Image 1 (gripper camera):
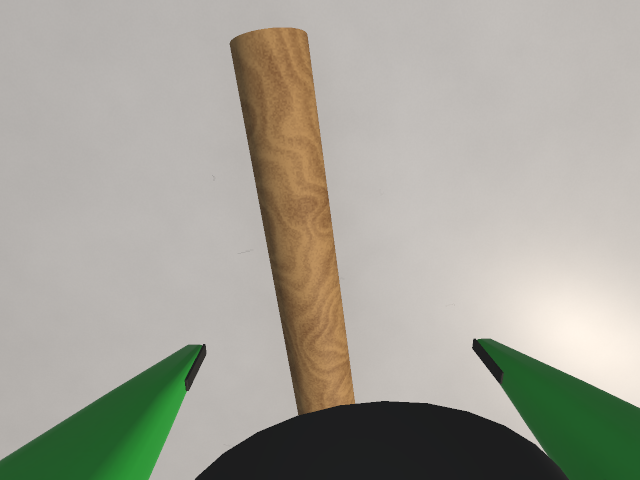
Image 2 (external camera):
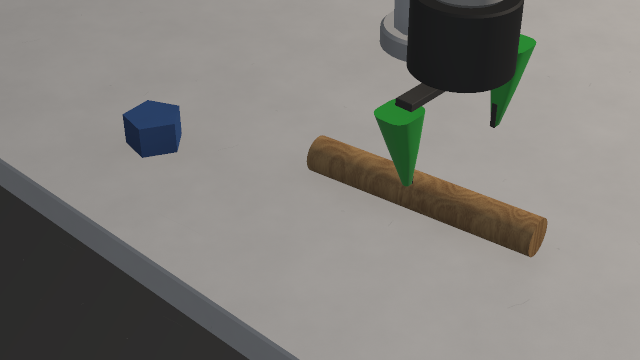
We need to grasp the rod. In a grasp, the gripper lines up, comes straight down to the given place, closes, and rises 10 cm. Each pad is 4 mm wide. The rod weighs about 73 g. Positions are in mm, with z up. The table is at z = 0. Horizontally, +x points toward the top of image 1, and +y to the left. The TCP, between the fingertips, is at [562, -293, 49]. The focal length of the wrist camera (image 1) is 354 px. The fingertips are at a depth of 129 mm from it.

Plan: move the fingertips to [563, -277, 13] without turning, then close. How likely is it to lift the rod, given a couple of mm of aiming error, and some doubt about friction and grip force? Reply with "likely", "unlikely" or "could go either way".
likely

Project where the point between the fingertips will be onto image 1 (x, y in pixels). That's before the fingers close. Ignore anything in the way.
[299, 301]

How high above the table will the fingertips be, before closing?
13 mm

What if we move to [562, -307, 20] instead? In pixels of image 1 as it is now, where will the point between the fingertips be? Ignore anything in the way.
[366, 308]

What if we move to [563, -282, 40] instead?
[311, 330]

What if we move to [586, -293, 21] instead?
[336, 259]

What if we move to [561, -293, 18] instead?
[334, 309]
